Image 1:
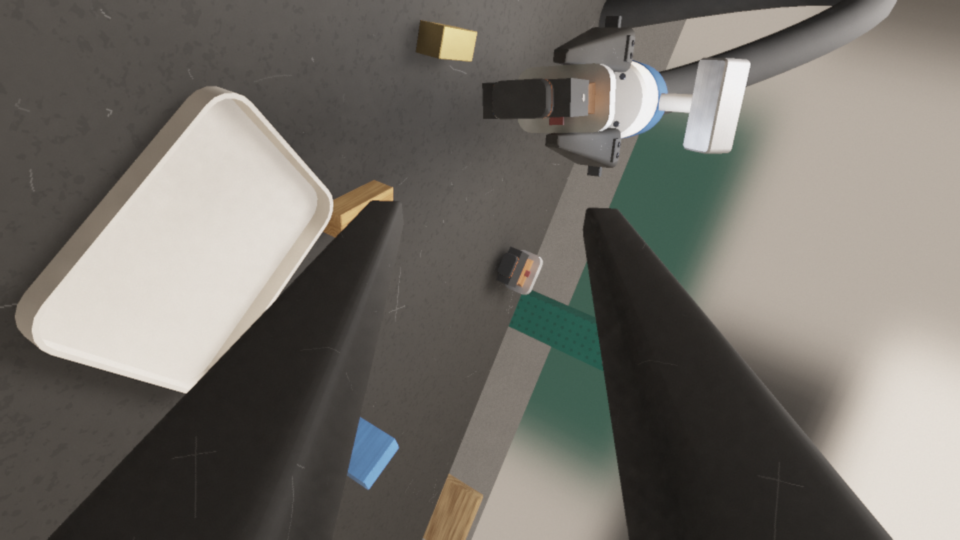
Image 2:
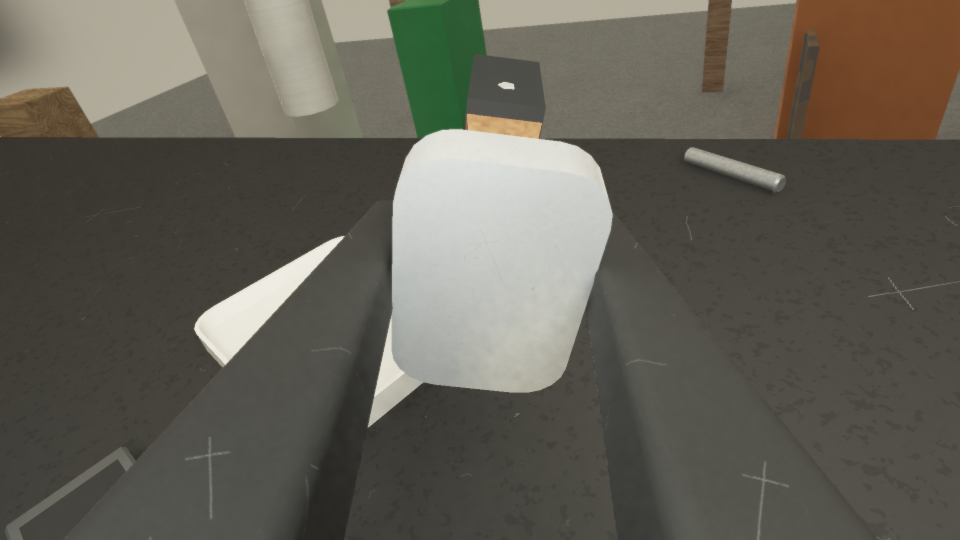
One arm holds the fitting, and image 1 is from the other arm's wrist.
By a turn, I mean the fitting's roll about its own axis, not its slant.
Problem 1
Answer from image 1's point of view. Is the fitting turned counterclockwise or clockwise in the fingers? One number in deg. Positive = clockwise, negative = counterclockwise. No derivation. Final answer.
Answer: -5

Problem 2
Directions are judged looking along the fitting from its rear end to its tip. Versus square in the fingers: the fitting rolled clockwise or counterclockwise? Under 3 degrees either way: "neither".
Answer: Clockwise
